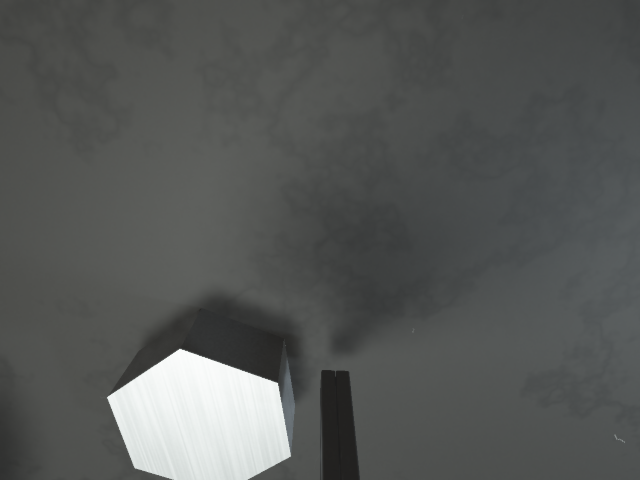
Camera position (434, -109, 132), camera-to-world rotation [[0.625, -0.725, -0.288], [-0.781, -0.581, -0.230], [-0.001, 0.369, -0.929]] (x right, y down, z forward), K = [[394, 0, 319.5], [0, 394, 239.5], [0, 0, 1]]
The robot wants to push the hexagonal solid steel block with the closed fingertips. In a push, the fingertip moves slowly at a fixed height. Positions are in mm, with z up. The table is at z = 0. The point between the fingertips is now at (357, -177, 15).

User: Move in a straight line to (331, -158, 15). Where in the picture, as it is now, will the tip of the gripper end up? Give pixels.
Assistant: (252, 396)

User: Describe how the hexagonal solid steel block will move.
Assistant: It slides along with almost no turn.

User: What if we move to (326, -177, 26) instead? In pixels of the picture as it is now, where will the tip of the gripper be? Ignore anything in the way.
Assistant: (282, 454)

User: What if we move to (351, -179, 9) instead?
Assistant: (328, 380)

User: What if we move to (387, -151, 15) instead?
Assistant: (330, 284)

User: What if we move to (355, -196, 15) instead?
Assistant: (367, 407)
